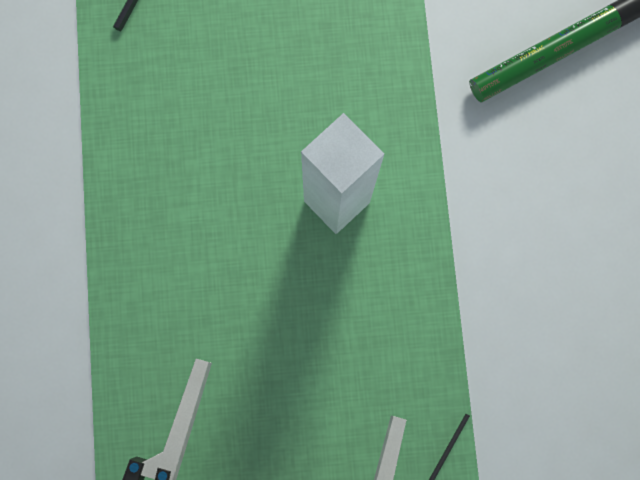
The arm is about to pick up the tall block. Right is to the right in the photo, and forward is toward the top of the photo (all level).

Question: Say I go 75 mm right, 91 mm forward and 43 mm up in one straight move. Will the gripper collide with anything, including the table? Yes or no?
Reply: Yes
